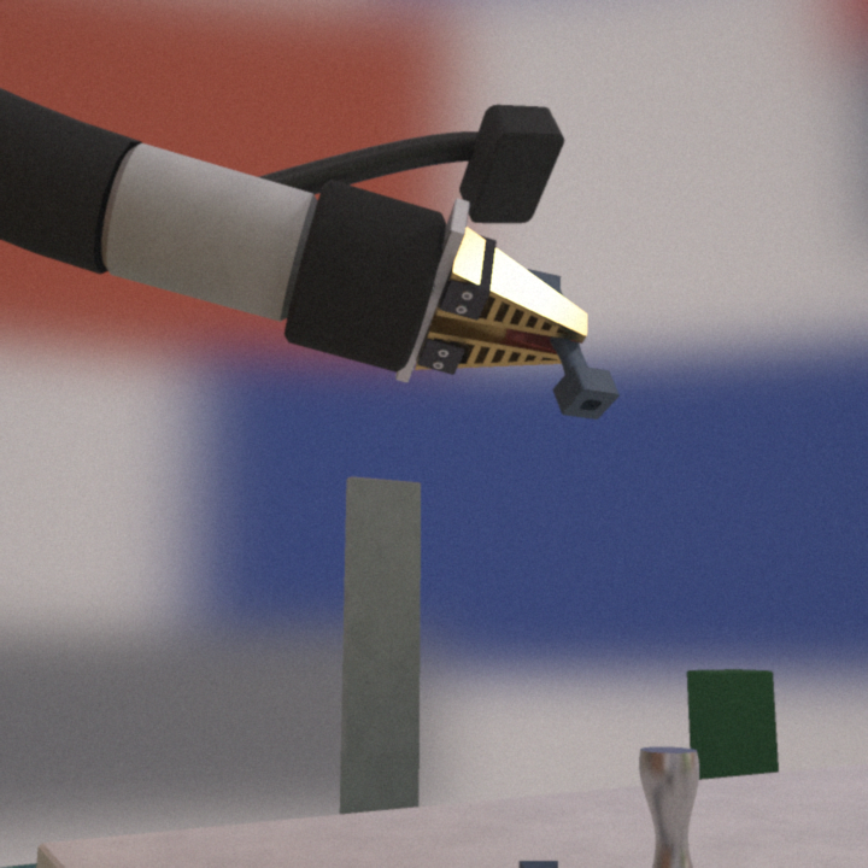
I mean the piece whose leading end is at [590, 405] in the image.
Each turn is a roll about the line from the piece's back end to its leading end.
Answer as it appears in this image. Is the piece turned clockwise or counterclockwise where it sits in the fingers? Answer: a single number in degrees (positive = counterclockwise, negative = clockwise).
-12

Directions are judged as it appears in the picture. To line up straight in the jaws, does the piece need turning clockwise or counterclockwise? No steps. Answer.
Counterclockwise

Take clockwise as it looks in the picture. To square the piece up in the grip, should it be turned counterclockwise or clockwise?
Counterclockwise

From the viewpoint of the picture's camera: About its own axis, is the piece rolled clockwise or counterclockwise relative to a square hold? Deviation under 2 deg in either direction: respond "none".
Clockwise
